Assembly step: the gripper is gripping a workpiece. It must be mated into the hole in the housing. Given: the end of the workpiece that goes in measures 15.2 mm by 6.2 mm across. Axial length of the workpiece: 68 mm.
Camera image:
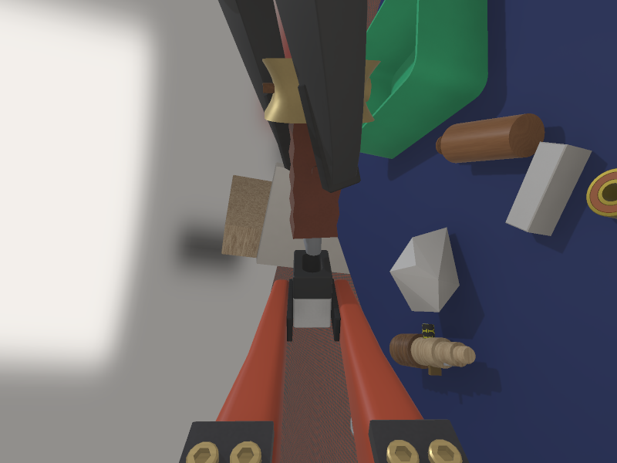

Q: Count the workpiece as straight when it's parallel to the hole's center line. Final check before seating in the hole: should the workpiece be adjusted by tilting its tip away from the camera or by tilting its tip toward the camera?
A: It should be adjusted by tilting its tip 4° toward the camera.
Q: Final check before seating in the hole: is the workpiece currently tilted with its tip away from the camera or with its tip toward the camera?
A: It is tilted with its tip 4° away from the camera.
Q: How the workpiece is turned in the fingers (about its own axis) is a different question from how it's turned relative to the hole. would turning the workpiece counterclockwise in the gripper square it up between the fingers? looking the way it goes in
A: yes
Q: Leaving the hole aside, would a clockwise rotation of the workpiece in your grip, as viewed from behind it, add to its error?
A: Yes
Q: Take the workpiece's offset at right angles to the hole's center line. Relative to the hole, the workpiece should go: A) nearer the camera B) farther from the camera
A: A
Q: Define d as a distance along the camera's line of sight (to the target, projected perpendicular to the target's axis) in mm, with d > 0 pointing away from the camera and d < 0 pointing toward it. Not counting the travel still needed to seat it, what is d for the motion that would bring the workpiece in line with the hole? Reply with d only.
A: -3.5
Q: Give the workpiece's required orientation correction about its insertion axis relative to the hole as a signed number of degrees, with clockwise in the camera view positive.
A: 6°
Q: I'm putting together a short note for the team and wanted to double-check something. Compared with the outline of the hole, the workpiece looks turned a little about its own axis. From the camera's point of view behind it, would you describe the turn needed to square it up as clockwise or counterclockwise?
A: Clockwise
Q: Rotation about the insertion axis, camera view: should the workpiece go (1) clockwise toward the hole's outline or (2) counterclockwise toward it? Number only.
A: 1
